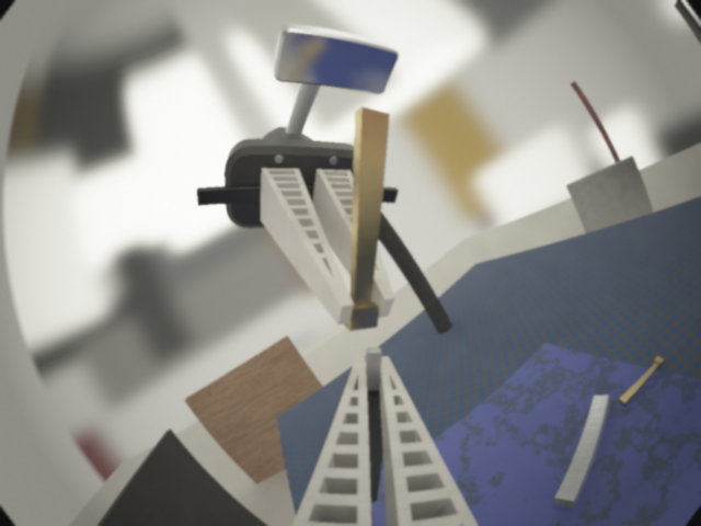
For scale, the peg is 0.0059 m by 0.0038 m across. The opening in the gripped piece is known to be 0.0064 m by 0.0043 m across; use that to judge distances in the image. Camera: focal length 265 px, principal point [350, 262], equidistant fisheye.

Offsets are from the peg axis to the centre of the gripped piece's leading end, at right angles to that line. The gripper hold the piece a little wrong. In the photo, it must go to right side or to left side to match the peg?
Right side
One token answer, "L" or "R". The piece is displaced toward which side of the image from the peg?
L
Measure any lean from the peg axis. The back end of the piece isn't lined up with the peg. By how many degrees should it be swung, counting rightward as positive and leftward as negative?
-3.8°
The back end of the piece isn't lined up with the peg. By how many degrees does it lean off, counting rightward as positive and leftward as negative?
+3.8°
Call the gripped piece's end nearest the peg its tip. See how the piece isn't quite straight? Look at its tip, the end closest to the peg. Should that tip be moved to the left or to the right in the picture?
Right
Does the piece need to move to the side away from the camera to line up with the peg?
Yes
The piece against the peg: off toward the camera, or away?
toward the camera
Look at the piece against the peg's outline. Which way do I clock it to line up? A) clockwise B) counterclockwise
A
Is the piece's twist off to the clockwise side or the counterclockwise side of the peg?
counterclockwise
